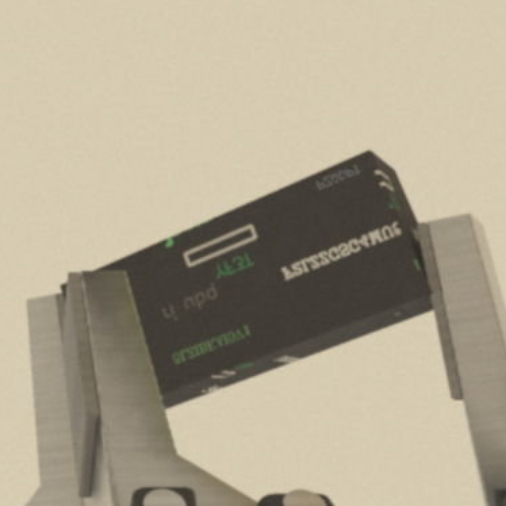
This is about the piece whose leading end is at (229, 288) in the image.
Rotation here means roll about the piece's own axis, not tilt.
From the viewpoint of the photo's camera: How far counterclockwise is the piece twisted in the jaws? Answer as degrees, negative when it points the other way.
11.7
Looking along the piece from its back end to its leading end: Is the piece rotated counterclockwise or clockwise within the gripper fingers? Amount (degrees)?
Clockwise, 11.7 degrees
